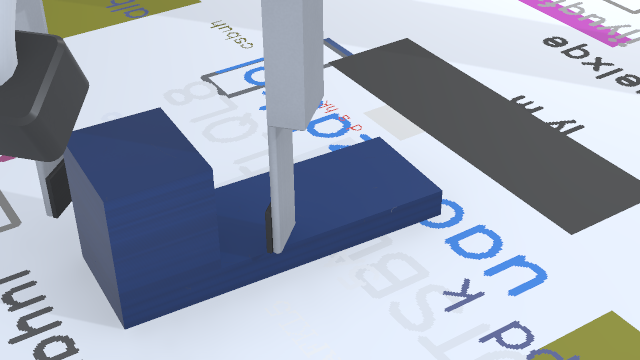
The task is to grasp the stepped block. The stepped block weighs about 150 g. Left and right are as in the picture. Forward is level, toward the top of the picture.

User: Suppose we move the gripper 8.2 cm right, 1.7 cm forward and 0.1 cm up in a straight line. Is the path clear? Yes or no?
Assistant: No
